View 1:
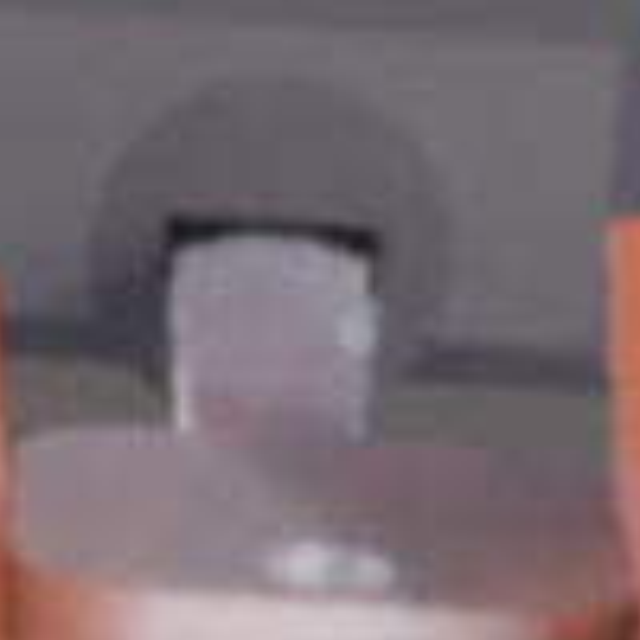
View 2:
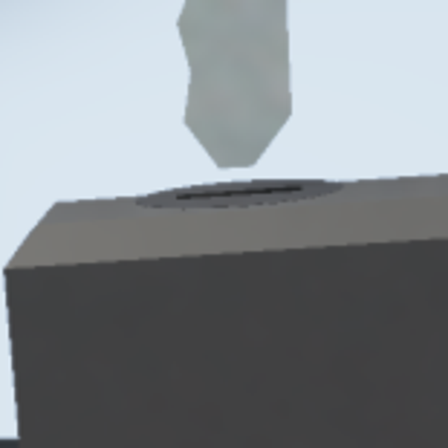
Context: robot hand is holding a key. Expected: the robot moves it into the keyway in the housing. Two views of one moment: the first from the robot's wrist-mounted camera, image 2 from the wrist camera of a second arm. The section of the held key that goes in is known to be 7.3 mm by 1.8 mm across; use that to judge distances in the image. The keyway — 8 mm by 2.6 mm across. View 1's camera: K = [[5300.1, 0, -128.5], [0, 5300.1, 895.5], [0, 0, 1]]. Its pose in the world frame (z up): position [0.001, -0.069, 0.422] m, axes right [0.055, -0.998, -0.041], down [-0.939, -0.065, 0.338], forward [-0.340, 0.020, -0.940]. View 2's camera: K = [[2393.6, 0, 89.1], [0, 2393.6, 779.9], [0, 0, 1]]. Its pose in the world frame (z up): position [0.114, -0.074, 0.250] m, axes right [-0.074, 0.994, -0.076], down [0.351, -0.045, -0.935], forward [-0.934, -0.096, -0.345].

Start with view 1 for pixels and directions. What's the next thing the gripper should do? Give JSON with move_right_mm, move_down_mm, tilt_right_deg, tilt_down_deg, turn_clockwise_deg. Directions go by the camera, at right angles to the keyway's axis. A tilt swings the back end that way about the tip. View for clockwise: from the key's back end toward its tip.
{"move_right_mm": 0.0, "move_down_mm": 0.1, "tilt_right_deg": 0, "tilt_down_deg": 0, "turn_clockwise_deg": 0}

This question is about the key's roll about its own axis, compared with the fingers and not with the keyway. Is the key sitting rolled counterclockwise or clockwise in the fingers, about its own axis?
Clockwise

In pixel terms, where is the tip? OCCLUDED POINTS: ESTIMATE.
(273, 262)

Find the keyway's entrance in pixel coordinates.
(270, 255)

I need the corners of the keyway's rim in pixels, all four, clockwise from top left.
(164, 214), (383, 227), (377, 296), (158, 282)

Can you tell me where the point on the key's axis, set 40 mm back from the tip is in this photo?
(317, 572)

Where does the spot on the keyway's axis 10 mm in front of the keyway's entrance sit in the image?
(280, 320)

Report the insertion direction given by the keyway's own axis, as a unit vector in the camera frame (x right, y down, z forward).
[0.04, -0.34, 0.94]

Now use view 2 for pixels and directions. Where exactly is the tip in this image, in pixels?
(236, 166)

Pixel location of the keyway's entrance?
(238, 193)

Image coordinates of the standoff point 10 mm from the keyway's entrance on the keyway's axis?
(229, 29)

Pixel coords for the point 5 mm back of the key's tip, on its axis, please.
(232, 84)

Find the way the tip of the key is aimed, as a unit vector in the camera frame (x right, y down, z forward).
[0.08, 0.94, 0.34]

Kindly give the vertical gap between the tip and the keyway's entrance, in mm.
1.7 mm

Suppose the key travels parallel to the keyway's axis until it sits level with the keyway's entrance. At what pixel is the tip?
(238, 193)

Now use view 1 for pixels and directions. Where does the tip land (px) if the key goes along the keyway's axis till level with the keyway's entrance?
(272, 252)

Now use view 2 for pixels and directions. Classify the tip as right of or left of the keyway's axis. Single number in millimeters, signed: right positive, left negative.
0.0

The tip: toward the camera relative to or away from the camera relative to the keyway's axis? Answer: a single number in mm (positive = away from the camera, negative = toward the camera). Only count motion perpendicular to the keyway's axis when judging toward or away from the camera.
-0.1

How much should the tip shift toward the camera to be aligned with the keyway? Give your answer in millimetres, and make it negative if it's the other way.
-0.1
